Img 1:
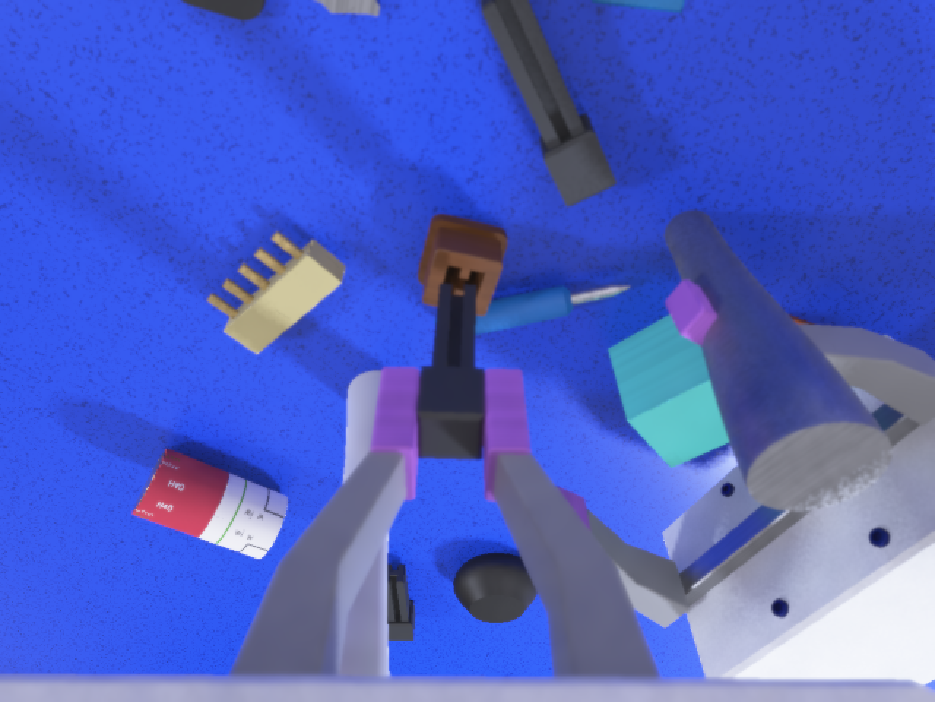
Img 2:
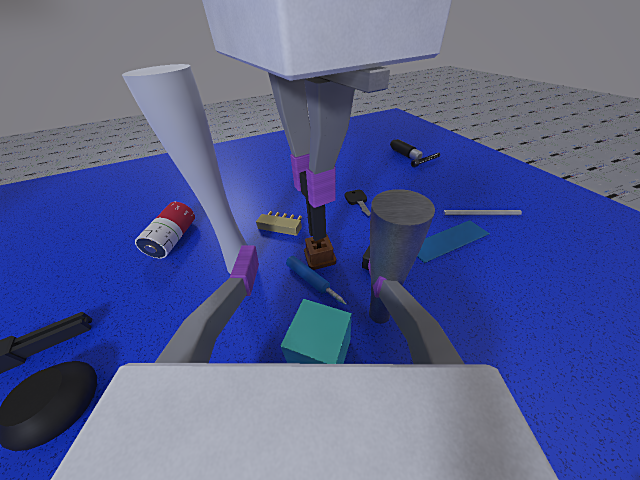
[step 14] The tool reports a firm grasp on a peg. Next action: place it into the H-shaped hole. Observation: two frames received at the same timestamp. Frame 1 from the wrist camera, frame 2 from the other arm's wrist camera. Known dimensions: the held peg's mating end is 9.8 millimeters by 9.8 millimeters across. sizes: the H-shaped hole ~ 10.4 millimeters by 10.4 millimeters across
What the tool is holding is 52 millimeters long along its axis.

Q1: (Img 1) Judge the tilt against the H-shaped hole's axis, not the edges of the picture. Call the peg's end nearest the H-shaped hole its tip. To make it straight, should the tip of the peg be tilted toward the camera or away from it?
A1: The tip should be tilted 2° toward the camera.

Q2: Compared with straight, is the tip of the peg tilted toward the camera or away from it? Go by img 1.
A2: The tip is tilted 2° away from the camera.

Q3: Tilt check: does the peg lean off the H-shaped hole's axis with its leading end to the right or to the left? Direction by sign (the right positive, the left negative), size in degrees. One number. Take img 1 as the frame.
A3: +1

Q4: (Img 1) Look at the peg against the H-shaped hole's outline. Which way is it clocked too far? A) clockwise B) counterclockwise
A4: B

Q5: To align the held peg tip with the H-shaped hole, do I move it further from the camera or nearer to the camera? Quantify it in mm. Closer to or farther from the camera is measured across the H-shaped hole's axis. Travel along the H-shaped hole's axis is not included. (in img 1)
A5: 0 mm

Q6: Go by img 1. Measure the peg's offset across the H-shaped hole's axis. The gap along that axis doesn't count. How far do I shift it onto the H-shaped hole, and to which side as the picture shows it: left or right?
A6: 1 mm to the right

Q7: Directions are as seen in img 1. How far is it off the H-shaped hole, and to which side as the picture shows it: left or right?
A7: 1 mm to the left
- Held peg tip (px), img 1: [457, 298]
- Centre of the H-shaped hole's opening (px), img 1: [461, 284]
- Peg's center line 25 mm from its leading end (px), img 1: [454, 356]
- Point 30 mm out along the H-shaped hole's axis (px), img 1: [461, 354]
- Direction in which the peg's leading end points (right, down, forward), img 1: [0.02, -0.62, 0.78]
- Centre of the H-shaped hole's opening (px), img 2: [318, 243]
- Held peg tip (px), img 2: [317, 236]
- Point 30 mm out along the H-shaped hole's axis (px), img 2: [316, 213]
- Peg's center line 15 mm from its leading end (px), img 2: [316, 220]
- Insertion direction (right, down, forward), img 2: [0.06, 0.72, 0.69]
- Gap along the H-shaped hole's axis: 7 mm
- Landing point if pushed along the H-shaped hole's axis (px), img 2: [318, 242]
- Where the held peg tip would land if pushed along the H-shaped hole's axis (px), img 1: [457, 283]
